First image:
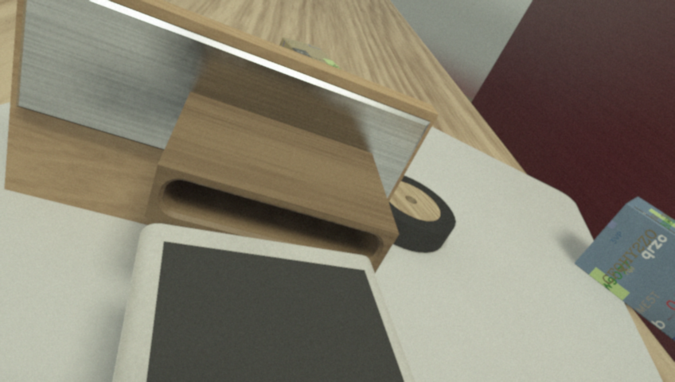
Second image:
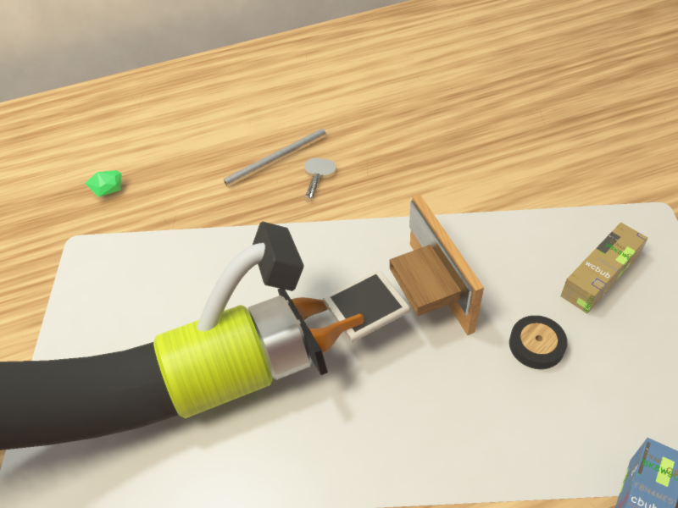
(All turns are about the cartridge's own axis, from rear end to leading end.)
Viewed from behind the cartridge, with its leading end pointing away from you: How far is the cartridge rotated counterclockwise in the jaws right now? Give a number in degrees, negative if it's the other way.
-25
